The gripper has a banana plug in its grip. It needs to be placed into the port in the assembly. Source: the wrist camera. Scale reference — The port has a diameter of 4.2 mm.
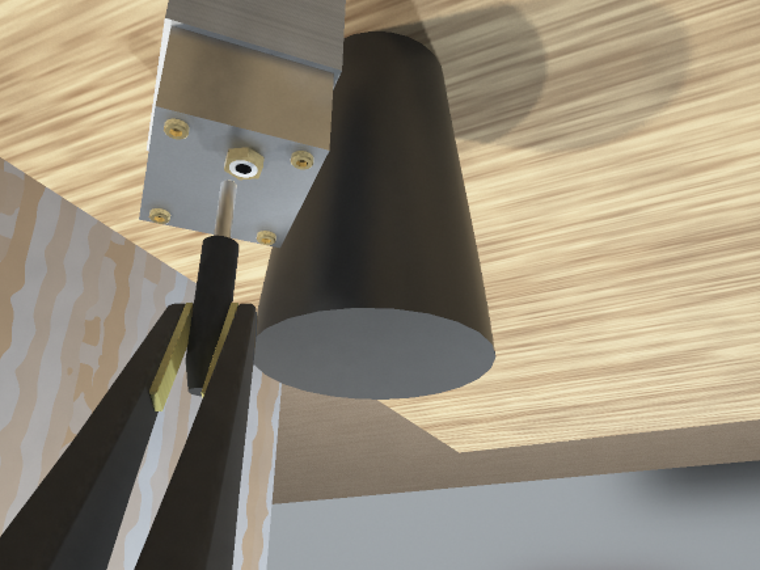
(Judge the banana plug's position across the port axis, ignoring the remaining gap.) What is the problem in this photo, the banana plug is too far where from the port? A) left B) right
A

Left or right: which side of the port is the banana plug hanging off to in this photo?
left

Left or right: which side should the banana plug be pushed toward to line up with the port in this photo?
right
